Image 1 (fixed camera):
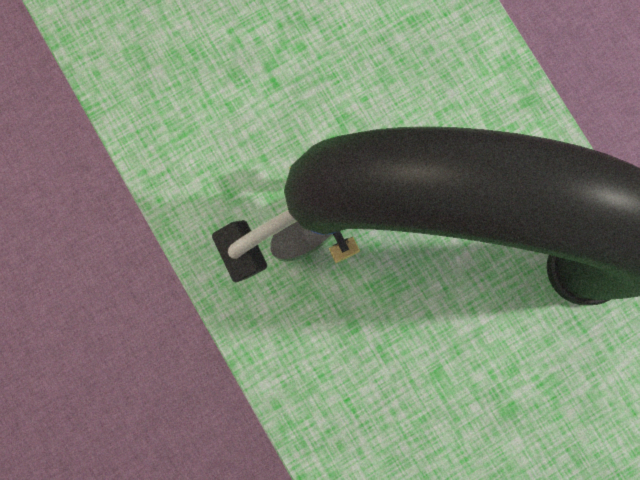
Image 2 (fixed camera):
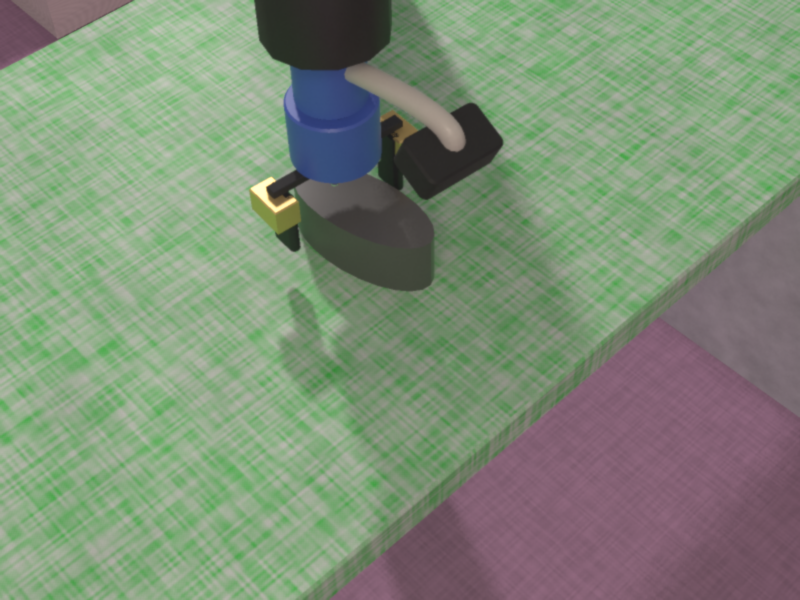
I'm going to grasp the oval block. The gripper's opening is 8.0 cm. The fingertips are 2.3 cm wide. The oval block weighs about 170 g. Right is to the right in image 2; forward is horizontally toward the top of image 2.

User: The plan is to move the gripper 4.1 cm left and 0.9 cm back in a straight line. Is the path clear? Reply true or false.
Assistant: false
